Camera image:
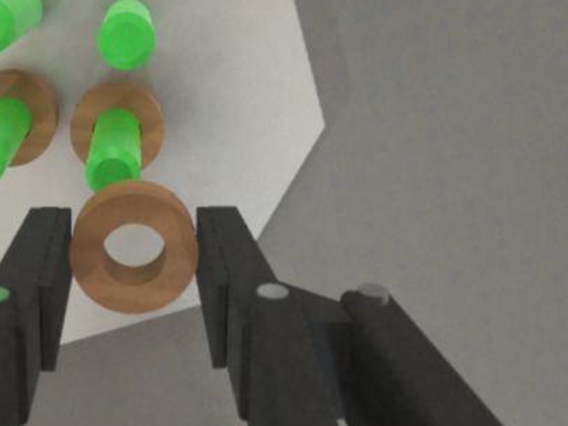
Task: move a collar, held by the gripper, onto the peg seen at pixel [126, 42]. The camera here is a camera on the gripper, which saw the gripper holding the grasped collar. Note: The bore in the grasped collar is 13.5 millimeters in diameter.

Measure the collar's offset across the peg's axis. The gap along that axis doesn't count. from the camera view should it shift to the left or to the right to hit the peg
to the left

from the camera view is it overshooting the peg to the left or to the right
to the right

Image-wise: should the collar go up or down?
Up

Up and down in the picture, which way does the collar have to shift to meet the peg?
Up

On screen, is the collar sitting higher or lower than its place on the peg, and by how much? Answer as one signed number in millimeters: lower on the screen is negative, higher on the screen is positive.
-41.5 mm
